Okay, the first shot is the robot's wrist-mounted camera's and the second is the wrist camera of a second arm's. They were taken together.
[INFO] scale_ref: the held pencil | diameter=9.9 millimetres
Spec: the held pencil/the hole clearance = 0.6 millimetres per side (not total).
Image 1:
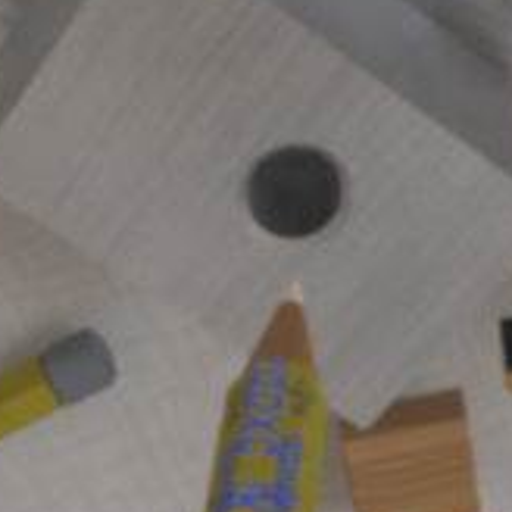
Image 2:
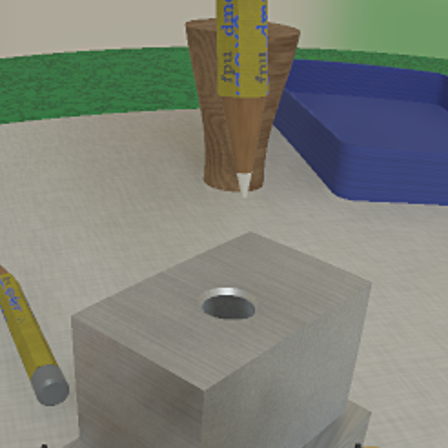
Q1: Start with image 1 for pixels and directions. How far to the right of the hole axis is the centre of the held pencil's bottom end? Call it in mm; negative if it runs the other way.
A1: -1

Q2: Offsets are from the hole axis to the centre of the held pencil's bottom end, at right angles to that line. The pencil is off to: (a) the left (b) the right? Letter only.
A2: a
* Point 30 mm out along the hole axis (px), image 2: (239, 166)
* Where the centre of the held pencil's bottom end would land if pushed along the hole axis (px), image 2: (235, 301)
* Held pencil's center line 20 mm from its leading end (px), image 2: (243, 94)
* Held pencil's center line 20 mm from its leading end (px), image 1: (277, 397)
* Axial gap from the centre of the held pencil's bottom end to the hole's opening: 24 mm
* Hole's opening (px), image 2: (229, 303)
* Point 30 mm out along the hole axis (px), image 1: (306, 327)
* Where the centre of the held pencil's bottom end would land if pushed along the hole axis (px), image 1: (286, 188)
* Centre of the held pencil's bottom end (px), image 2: (244, 196)

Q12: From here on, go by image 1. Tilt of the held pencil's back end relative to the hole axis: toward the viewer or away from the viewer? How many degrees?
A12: 3 deg away

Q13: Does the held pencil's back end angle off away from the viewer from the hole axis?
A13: Yes

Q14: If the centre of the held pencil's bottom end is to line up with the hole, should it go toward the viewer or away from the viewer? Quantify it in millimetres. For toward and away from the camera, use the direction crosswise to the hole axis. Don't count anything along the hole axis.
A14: 1 mm away

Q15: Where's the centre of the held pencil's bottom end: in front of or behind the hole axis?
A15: In front

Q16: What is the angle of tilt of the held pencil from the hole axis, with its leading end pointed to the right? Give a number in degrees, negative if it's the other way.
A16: +7
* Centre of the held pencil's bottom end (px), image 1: (294, 286)
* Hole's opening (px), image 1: (294, 198)
